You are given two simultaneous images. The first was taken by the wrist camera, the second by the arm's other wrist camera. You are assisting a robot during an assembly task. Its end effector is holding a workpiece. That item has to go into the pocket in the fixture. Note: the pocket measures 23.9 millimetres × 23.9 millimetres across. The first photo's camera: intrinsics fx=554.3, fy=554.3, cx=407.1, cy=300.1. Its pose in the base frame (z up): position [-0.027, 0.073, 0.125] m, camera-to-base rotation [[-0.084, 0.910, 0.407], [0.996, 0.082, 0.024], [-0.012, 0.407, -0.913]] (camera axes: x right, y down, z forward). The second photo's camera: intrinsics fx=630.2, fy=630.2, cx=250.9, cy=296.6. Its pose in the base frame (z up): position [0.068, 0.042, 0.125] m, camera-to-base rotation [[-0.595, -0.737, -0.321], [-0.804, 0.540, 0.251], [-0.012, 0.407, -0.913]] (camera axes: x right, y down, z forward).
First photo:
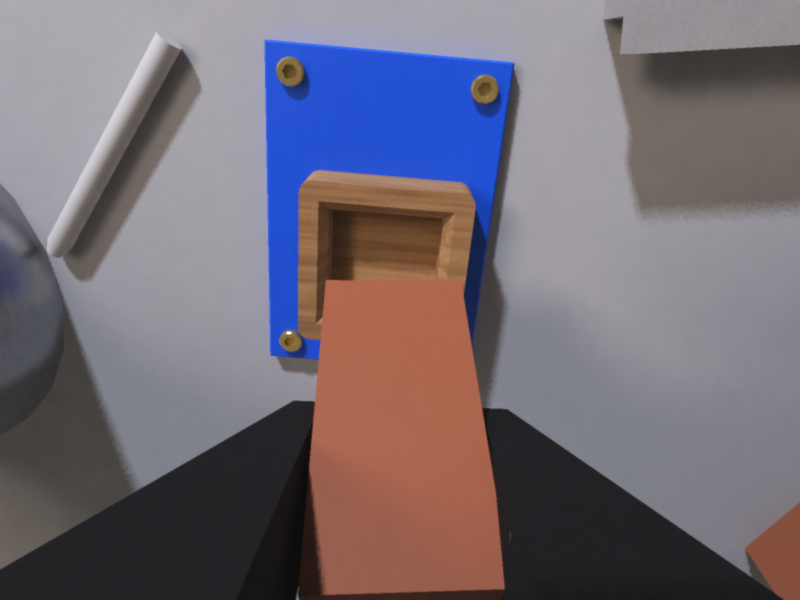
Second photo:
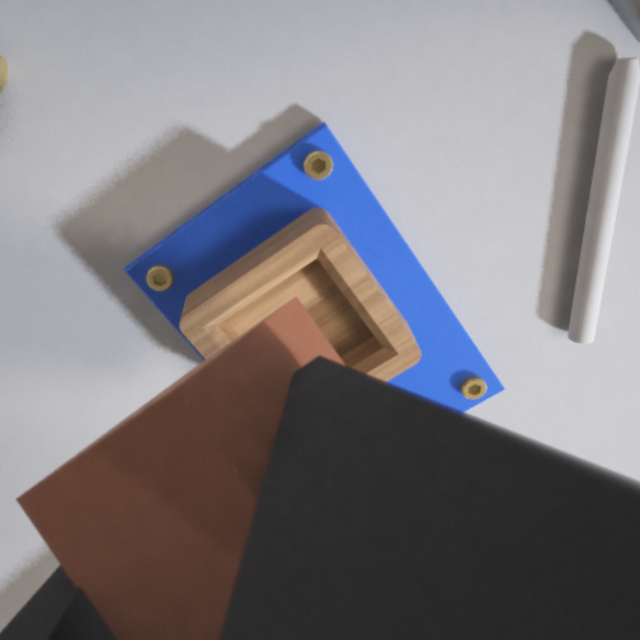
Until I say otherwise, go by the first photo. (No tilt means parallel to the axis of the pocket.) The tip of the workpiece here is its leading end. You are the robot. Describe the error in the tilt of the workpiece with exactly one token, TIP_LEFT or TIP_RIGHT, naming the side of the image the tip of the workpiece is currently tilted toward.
TIP_LEFT

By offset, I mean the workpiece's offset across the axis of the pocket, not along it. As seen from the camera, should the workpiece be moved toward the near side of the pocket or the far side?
near

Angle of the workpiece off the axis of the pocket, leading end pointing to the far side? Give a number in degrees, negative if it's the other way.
-20

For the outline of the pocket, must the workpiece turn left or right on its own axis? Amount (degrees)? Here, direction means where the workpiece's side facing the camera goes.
Right, 3°
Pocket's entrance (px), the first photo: [382, 270]
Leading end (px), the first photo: [392, 325]
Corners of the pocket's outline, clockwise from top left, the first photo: [327, 211], [444, 221], [432, 325], [325, 316]
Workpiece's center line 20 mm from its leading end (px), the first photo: [395, 418]
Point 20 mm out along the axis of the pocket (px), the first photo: [376, 310]
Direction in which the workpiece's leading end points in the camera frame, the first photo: [-0.04, -0.70, 0.71]
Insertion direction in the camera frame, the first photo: [0.01, -0.41, 0.91]
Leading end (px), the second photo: [282, 388]
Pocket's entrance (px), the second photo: [301, 340]
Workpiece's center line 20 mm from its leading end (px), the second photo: [248, 432]
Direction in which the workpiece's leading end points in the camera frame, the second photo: [0.29, -0.17, 0.94]
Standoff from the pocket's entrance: 19.0 mm
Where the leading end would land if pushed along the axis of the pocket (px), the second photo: [279, 336]
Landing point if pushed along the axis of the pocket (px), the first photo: [395, 286]

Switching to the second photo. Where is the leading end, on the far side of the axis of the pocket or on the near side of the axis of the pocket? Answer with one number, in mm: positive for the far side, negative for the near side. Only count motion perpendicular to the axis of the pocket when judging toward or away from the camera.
-1.4

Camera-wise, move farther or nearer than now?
Farther
